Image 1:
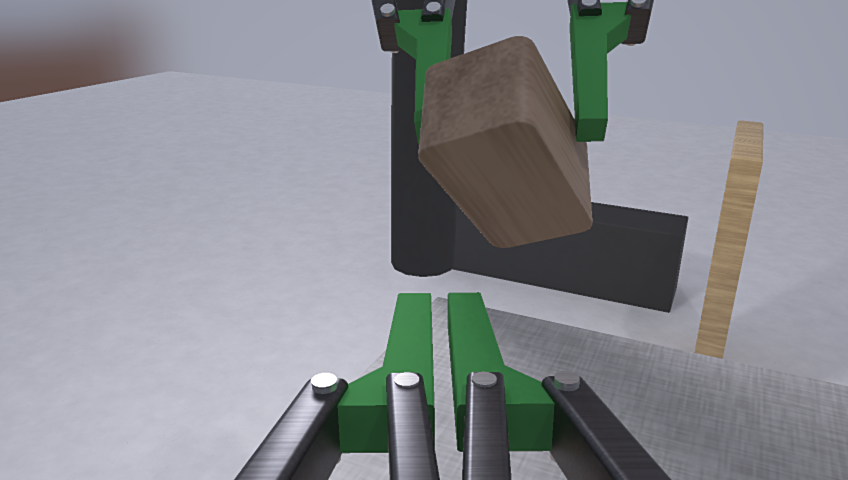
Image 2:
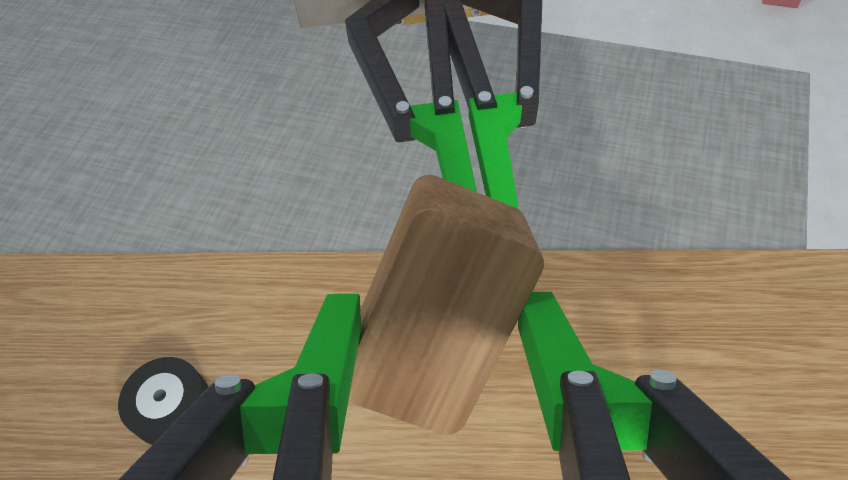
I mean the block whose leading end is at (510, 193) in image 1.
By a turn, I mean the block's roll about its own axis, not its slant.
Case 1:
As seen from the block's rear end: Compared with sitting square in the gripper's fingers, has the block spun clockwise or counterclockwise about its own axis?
clockwise
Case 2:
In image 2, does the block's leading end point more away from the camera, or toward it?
away
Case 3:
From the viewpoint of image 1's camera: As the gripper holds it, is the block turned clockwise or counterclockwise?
counterclockwise
